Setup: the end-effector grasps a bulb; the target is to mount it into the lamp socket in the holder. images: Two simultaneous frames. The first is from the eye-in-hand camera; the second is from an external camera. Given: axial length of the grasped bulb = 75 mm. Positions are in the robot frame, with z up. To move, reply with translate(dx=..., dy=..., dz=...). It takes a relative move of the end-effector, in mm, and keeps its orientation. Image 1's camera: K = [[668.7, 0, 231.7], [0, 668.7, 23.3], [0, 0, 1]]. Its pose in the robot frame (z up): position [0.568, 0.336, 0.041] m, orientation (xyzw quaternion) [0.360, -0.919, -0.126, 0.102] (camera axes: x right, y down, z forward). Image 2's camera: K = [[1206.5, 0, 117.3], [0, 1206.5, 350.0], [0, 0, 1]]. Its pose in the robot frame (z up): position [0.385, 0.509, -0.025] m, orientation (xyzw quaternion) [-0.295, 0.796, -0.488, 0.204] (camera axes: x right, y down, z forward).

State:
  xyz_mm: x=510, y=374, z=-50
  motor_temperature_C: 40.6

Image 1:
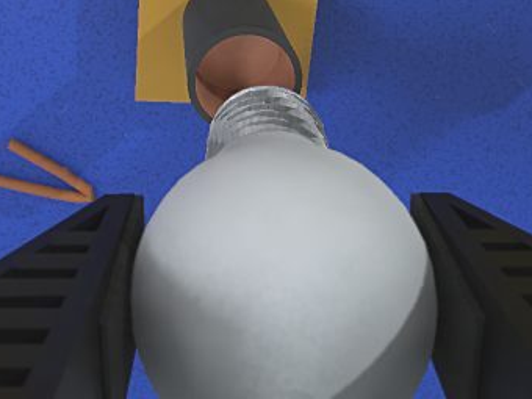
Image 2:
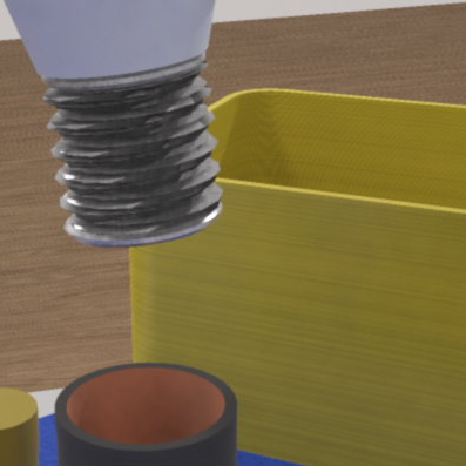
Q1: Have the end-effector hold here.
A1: translate(dx=0, dy=0, dz=0)

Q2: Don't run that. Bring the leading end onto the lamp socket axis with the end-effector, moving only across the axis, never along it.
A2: translate(dx=0, dy=1, dz=0)
